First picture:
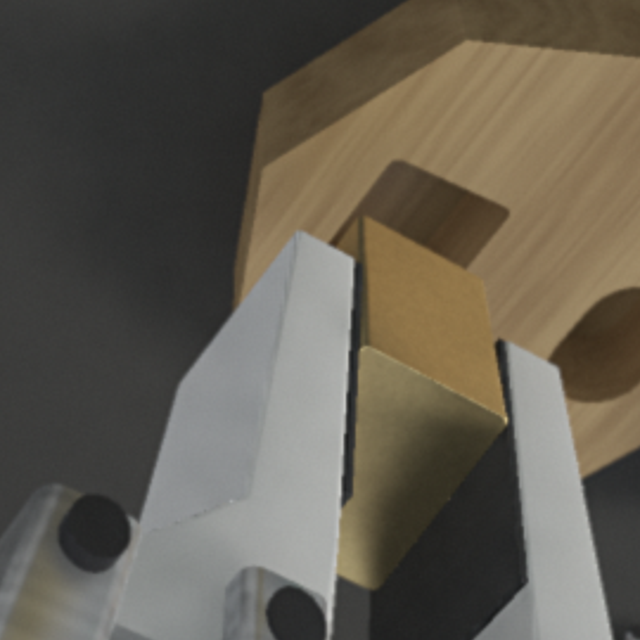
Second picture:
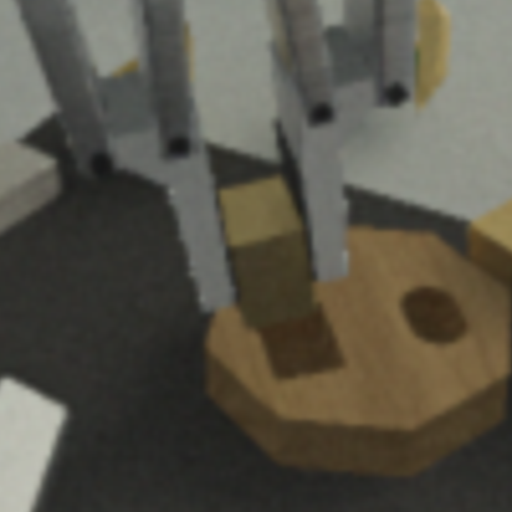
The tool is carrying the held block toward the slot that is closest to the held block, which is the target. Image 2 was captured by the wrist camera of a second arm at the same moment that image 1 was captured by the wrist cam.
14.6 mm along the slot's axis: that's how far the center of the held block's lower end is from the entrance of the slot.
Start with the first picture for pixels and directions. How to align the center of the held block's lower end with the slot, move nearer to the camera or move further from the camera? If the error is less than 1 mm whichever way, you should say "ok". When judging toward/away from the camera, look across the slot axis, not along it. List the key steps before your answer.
The first picture: leading end at [365, 327], slot at [400, 253]
The second picture: leading end at [271, 292], slot at [298, 339]
Let g be the gap along the axis, d the offset away from the first picture's camera, and s the offset to the right in the first picture
s ≈ -4.7 mm
In the first picture it looks 7.0 mm out along the axis: 0.68 g + 0.73 d + 0.01 s = 7.0
In the second picture it looks 10.1 mm out along the axis: 0.75 g - 0.42 d + 0.52 s = 10.1
Solving: g = 14.5 mm, d = -3.9 mm
Answer: Further

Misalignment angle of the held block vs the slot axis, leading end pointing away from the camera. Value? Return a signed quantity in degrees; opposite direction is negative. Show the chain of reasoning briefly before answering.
If it were straight, the held block would be seen about 46° from end-on
It's seen about 36° from end-on
Its rear end leans 46 - 36 = 10° nearer to the camera, so its leading end points further from the camera
Answer: +10

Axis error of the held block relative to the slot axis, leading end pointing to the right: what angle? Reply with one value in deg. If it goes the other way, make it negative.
+2
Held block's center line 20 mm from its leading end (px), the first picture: [370, 462]
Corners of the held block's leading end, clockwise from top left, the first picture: [360, 212], [486, 281], [370, 435], [246, 372]
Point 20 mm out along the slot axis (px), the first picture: [415, 388]
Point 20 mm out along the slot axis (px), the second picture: [298, 269]
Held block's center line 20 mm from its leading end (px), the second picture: [256, 215]
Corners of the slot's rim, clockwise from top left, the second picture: [250, 312], [320, 299], [349, 367], [274, 382]
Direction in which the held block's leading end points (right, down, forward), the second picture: [0.12, 0.88, 0.46]
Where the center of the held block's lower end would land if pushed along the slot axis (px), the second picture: [271, 343]
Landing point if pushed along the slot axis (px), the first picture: [358, 232]

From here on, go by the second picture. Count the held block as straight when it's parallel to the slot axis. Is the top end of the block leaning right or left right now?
Left

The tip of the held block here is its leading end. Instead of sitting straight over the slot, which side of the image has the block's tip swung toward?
Right
